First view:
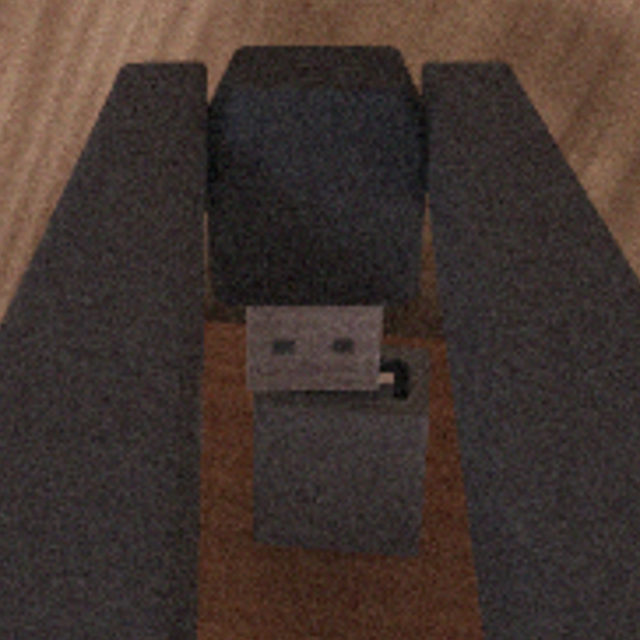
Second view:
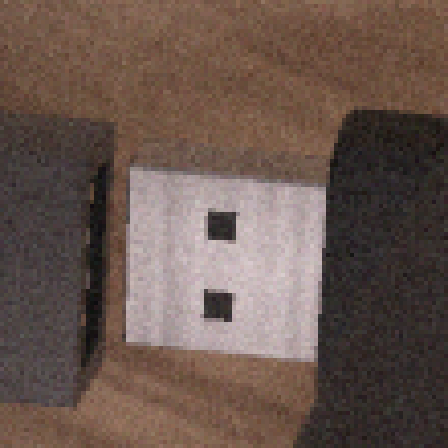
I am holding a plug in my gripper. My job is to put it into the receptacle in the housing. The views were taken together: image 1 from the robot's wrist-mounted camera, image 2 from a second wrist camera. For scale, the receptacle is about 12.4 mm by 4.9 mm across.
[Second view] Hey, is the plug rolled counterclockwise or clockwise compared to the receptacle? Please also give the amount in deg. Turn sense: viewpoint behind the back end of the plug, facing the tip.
Counterclockwise, 6°
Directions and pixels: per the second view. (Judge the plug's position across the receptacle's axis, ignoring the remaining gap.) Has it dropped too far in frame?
No
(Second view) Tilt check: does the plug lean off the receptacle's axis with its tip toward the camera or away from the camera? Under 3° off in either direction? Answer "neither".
neither
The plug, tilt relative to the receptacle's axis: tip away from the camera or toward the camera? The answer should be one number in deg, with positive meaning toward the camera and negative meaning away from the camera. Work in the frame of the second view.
-1
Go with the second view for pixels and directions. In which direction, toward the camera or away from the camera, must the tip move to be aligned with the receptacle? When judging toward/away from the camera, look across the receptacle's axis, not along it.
Away
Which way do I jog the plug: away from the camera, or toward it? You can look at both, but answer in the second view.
away
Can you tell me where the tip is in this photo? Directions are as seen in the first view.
(311, 373)
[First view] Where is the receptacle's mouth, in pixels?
(342, 375)
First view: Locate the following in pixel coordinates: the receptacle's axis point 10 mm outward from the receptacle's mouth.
(345, 295)
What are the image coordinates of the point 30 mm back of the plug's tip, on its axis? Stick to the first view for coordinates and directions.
(317, 116)
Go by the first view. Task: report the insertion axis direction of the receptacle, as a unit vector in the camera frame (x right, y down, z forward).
[0.00, 0.87, 0.49]
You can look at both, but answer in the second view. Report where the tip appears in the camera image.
(133, 239)
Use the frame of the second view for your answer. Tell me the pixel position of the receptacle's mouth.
(95, 263)
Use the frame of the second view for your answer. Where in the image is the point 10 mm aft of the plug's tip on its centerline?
(297, 257)
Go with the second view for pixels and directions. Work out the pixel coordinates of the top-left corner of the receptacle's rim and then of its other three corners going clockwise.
(108, 156), (99, 342), (81, 371), (90, 179)
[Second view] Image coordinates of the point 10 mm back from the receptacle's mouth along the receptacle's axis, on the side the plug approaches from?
(256, 278)
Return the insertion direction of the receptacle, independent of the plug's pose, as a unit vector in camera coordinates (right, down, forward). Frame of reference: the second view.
[-0.99, -0.10, -0.04]
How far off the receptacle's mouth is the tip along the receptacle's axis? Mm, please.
2.8 mm
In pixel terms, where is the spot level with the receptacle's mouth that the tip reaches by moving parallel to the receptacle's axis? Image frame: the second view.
(87, 235)
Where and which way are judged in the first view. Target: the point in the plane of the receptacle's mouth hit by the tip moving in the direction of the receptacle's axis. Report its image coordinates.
(310, 395)
